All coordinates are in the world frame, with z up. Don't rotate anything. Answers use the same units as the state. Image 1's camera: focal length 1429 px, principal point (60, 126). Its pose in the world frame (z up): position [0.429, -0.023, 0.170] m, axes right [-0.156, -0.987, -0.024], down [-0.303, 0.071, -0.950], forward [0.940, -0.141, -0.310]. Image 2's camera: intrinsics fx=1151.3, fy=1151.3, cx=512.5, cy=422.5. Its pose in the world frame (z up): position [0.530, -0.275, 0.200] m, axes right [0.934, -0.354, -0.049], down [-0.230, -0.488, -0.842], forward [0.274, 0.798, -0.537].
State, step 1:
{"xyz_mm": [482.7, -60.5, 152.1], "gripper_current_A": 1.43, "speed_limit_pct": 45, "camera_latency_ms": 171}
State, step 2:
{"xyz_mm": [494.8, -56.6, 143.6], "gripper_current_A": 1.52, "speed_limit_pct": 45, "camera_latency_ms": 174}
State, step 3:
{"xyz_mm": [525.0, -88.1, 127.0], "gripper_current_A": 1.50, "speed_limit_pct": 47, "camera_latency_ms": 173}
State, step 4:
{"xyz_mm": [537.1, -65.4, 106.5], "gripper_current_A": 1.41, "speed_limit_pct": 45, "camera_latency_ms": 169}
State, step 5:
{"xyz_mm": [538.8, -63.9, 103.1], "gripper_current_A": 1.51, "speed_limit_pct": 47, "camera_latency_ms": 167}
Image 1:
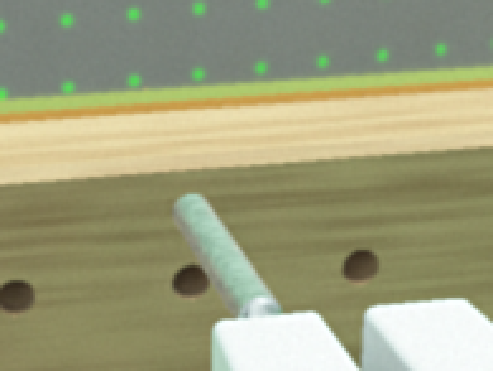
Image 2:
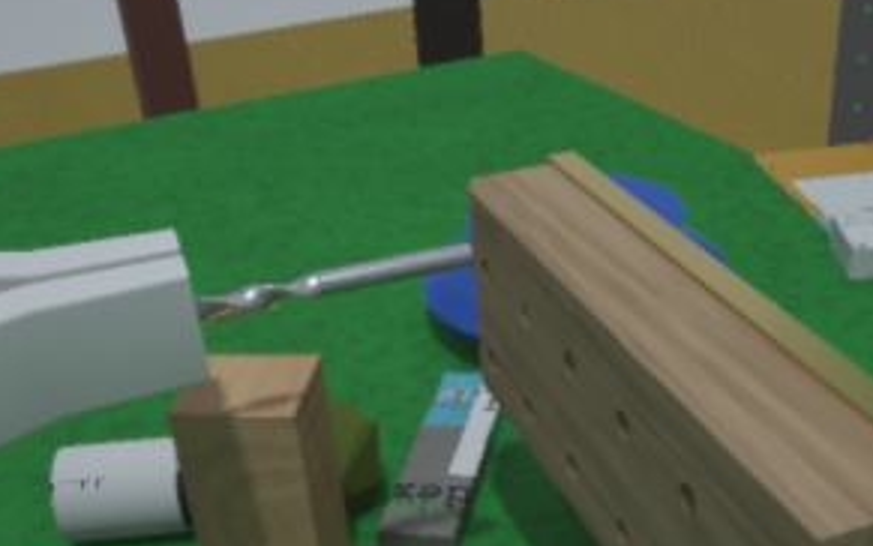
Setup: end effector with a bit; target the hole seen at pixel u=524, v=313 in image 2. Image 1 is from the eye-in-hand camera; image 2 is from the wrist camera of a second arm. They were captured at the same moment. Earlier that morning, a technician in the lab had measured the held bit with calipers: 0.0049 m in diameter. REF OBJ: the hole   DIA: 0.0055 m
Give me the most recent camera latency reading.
167 ms
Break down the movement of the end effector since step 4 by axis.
[1.7, 1.5, -3.4]
